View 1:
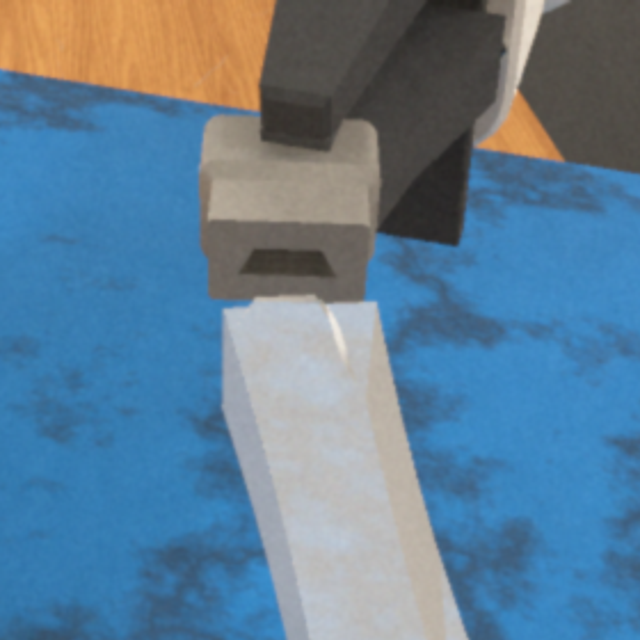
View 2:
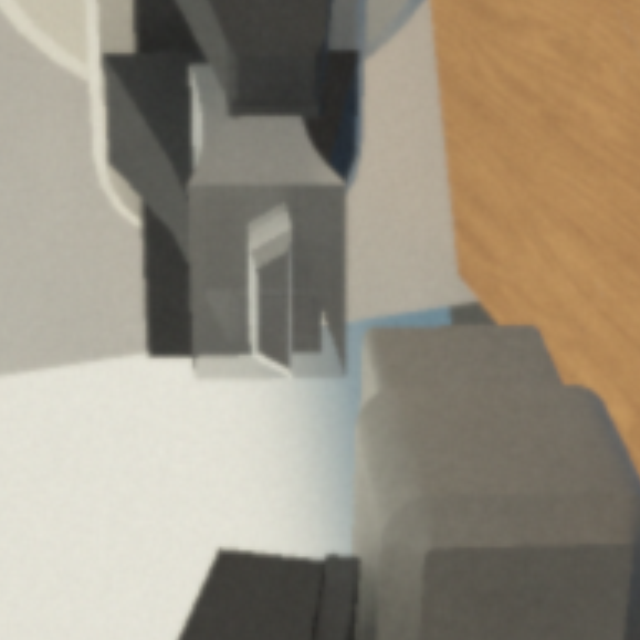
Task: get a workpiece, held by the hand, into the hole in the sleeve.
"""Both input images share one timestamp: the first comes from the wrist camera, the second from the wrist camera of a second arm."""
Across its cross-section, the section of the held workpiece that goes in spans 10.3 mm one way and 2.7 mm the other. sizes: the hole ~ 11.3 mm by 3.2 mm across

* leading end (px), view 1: [284, 305]
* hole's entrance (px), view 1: [287, 262]
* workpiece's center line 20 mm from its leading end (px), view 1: [318, 436]
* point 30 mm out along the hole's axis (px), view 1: [284, 423]
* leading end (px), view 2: [272, 311]
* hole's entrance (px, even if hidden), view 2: [444, 470]
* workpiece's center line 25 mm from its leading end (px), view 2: [261, 235]
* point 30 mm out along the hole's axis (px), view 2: [384, 273]
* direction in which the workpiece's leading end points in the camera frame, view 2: [0.10, 0.35, -0.93]
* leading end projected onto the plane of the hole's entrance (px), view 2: [298, 467]
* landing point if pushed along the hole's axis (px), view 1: [286, 192]
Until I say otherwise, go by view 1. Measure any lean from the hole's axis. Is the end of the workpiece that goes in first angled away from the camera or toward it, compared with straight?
toward
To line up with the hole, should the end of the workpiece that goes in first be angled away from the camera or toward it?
away
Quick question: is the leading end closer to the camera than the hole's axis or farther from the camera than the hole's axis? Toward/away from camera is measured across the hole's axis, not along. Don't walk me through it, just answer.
closer
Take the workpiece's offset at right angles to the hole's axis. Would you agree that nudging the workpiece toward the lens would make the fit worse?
Yes
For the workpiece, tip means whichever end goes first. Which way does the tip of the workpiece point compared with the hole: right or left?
Left
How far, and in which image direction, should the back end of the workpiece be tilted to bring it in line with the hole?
9° to the left
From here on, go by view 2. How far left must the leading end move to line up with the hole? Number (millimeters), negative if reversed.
-8
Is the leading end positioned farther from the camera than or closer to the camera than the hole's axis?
closer
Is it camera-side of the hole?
Yes.
